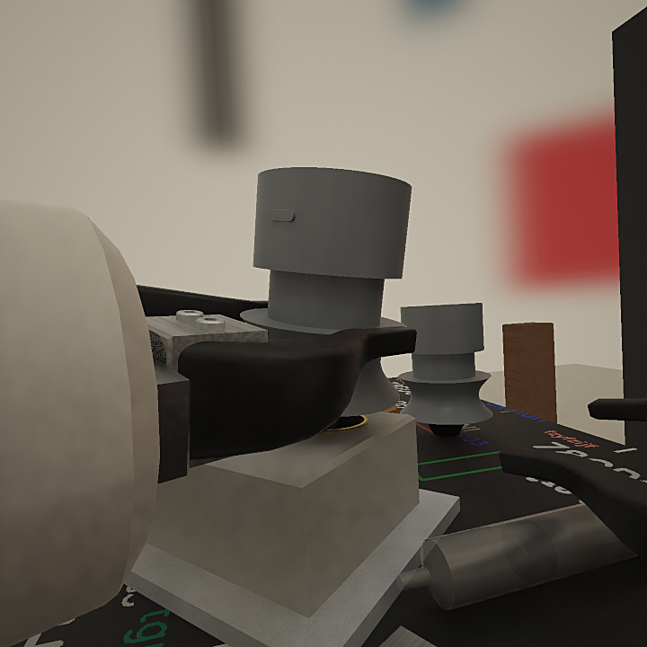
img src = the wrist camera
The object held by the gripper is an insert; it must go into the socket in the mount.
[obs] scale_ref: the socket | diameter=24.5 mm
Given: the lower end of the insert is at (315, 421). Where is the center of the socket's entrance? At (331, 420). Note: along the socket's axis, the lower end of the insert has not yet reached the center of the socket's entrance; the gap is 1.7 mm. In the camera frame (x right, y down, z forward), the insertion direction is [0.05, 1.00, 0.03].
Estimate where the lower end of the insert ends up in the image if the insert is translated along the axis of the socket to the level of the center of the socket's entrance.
(315, 425)
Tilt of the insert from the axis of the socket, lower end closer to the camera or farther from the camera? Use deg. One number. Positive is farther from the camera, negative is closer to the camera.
+7
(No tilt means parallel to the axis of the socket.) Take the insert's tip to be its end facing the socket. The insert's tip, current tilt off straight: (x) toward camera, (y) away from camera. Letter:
y
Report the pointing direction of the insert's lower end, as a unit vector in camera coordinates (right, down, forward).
[-0.08, 0.98, 0.16]
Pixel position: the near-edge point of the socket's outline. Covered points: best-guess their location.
(333, 429)
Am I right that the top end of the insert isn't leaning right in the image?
No
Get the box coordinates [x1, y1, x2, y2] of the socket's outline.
[299, 412, 363, 429]
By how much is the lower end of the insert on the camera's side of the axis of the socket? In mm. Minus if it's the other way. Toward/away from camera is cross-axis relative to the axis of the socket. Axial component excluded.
+7
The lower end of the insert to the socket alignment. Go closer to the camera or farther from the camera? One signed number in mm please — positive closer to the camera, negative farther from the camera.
-7
